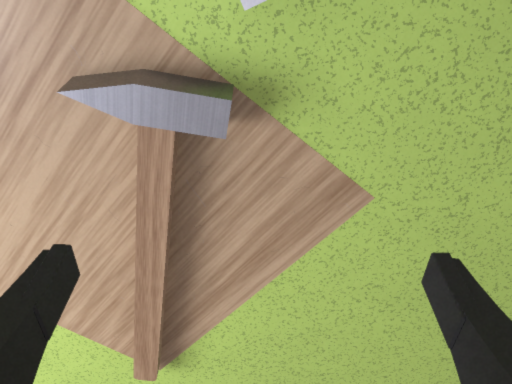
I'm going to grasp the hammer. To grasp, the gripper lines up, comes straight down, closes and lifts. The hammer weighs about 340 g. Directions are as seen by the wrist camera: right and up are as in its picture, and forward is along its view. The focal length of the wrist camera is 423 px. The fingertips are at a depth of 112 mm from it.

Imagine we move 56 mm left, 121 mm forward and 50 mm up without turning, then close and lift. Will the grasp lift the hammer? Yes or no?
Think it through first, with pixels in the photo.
Open fingertips: [68, 132] and [236, 136]
Their height above the table: 20 mm
Way in: clear.
The fingers overlap it by 3 mm from their tips.
They meet a corner or a slope.
That's too steep for friction to hold.
Answer: No
